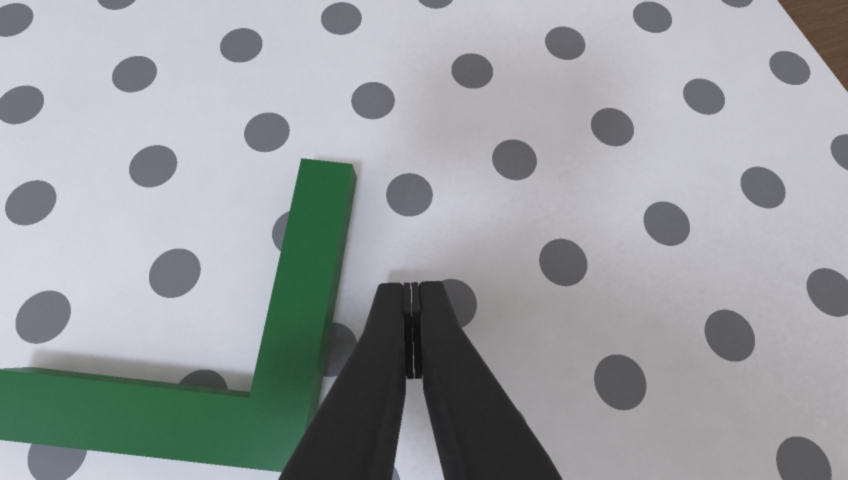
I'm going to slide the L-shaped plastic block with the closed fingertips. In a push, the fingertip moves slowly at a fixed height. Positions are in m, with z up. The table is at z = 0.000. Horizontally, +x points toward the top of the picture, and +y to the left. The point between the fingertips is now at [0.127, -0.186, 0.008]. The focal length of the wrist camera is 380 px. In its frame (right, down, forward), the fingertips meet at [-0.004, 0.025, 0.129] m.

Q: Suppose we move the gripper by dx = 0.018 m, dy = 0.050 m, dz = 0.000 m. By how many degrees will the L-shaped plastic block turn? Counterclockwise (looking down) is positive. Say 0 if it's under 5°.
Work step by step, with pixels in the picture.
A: The push goes from [411, 312] to [269, 259].
In the picture, it goes mostly left.
The center of mass is at [229, 347].
The push's line passes above the center of mass.
Pushing left, above the center of mass, turns it counterclockwise.
Answer: 21

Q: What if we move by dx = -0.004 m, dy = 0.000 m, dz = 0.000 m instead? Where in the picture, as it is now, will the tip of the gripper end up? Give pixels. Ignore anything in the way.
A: [411, 325]
